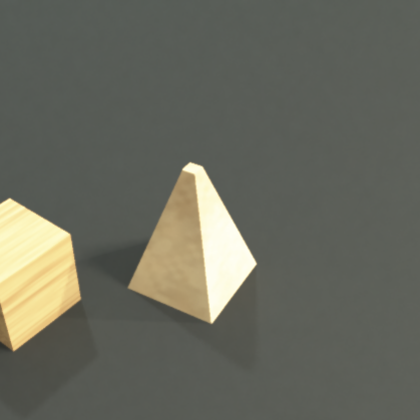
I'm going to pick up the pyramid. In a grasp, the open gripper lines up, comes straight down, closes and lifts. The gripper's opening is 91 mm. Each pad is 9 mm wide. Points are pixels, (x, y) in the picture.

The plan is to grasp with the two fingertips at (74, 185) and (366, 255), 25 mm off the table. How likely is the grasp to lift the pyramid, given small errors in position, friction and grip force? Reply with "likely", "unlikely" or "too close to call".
likely
